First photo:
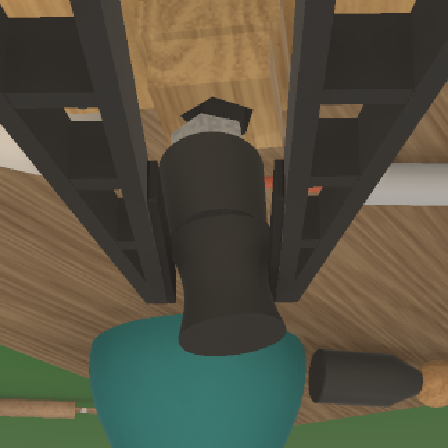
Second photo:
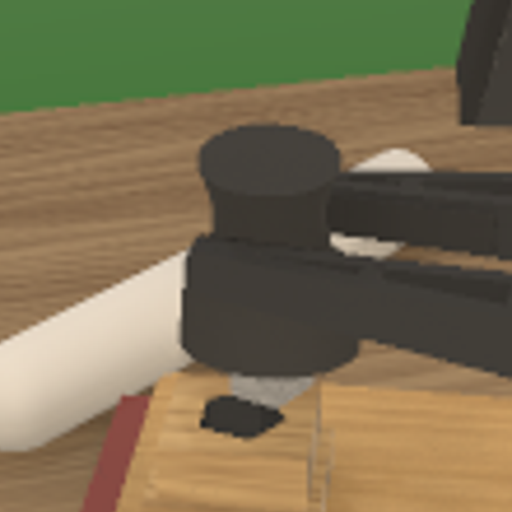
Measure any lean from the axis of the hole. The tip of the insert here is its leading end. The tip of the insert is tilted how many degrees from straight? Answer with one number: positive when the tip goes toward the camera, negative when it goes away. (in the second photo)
-7°

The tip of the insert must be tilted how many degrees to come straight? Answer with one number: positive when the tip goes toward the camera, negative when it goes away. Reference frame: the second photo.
+7°

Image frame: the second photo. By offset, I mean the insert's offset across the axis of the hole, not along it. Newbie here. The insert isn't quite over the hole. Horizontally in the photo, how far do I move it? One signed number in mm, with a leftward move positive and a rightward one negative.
+4 mm

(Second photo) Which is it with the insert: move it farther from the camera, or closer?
Move it closer to the camera, 1 mm.

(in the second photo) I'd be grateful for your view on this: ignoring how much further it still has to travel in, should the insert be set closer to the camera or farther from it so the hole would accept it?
closer
